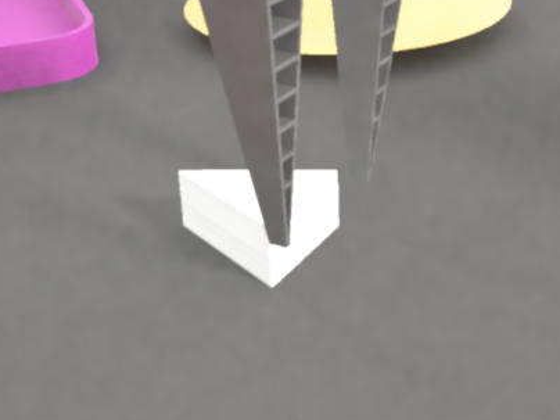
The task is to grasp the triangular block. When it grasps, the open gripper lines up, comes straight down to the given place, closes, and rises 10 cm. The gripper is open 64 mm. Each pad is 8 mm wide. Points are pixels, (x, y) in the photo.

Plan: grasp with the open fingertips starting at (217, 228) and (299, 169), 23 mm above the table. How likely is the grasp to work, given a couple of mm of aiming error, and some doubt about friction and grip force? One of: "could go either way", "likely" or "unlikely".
likely
